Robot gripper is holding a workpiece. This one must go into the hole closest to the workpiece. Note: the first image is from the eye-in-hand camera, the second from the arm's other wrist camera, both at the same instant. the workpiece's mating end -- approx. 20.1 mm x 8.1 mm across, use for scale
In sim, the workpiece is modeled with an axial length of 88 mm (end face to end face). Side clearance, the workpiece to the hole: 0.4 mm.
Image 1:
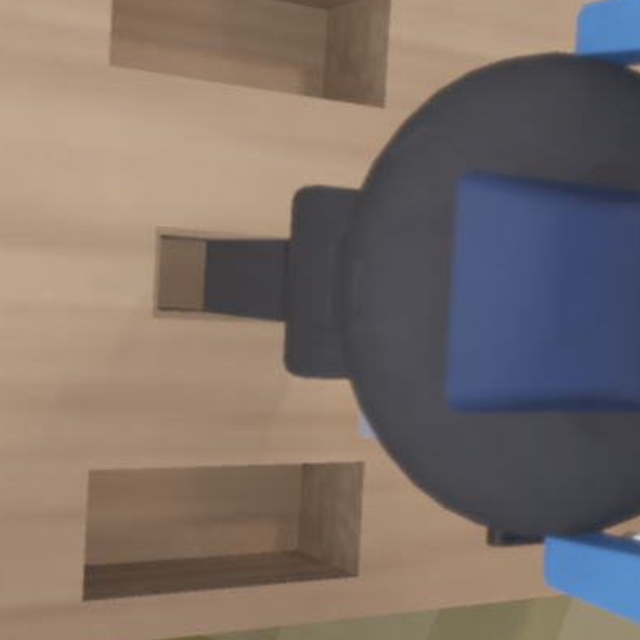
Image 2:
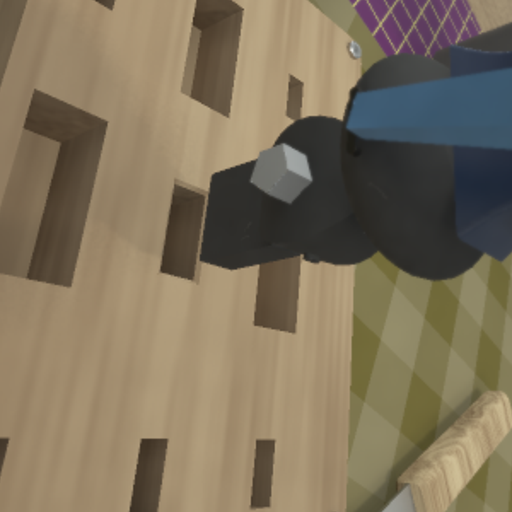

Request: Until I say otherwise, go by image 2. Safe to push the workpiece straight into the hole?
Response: Yes. It's lined up and straight, so push it straight in.
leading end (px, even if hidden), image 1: [284, 280]
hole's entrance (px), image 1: [246, 277]
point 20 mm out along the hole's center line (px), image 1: [320, 282]
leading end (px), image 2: [219, 222]
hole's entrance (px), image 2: [186, 231]
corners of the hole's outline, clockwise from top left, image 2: [177, 182], [208, 195], [196, 280], [162, 271]
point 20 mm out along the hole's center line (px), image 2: [248, 214]
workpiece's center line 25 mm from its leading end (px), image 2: [305, 198]
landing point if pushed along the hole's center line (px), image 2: [186, 231]
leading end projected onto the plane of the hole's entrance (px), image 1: [246, 277]
